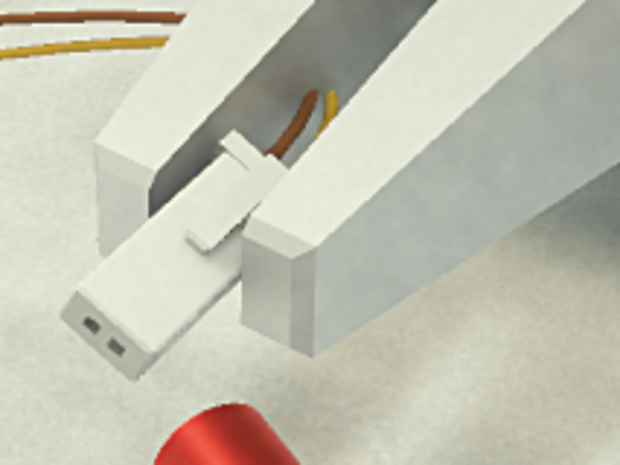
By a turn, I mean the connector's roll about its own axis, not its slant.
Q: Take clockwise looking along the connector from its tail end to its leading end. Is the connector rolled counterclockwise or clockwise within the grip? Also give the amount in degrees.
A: 25 degrees counterclockwise
